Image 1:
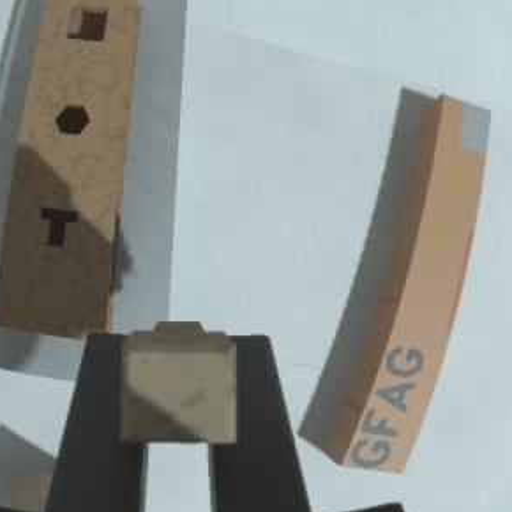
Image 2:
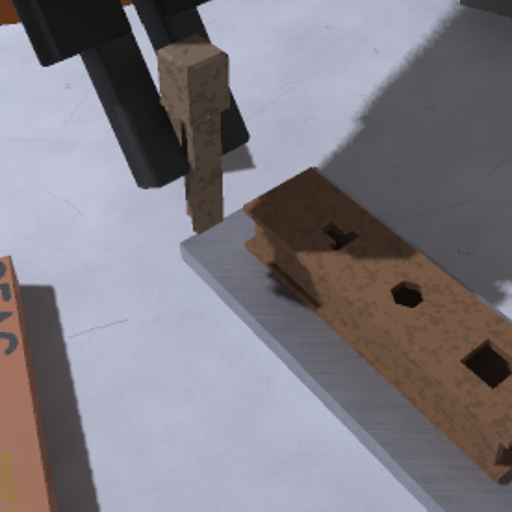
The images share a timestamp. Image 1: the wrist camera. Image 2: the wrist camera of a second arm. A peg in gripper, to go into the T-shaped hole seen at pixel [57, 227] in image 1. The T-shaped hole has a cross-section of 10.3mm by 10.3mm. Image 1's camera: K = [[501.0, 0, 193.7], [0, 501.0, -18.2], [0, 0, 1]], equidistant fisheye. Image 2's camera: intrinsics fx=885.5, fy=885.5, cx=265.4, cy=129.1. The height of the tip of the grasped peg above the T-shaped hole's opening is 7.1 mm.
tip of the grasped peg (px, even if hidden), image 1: (178, 340)
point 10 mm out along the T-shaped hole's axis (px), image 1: (49, 222)
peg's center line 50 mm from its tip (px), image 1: (178, 377)
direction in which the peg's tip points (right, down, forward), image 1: [-0.03, 0.56, 0.83]
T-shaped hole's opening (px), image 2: (336, 234)
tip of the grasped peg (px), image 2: (201, 220)
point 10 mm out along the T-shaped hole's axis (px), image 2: (337, 212)
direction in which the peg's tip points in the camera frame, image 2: [0.00, 0.79, 0.61]
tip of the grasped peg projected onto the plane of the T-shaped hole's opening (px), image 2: (203, 236)
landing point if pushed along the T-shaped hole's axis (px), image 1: (177, 337)
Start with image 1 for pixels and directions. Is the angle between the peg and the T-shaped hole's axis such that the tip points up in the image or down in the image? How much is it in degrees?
0 deg
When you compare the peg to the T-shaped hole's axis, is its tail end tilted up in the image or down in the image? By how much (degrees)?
0 deg
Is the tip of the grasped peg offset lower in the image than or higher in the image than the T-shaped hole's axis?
lower
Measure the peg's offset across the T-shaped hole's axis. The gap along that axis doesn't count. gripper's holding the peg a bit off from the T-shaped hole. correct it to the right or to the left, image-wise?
to the left
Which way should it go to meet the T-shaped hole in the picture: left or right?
Left
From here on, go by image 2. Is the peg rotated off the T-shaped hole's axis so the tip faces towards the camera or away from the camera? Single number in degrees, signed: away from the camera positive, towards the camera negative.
-2
